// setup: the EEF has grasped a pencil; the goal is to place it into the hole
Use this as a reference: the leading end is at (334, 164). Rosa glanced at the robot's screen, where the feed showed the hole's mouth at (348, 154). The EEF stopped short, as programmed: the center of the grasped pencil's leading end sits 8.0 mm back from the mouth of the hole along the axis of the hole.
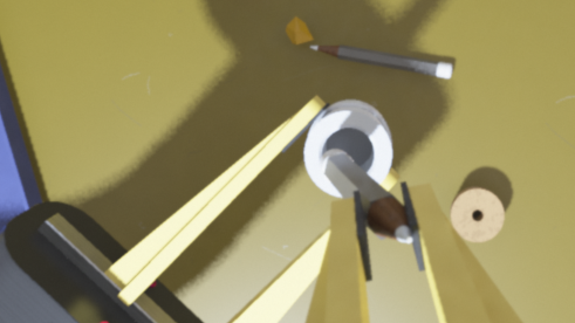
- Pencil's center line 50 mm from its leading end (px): (363, 194)
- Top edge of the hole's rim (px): (348, 127)
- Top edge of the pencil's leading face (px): (334, 151)
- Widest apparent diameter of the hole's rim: 54 px
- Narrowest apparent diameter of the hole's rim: 53 px
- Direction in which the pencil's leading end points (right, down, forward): [-0.23, -0.05, 0.97]
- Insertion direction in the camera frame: [-0.06, -0.02, 1.00]
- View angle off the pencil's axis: 12 degrees
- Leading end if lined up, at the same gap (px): (347, 157)
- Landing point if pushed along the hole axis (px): (335, 161)
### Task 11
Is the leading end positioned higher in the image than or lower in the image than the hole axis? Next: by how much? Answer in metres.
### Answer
Lower, 0.0022 m
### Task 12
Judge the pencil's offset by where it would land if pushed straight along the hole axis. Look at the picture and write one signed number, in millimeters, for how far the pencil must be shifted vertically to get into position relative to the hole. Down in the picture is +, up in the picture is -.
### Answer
-2.2 mm
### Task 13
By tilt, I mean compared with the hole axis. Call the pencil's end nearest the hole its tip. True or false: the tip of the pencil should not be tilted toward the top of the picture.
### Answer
True
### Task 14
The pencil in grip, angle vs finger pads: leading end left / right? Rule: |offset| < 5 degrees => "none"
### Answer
Left
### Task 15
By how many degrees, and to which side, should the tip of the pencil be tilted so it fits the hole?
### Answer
10° to the right
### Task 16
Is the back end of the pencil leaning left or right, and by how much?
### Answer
Right, 10°
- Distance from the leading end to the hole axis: 0.0046 m
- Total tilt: 10 degrees
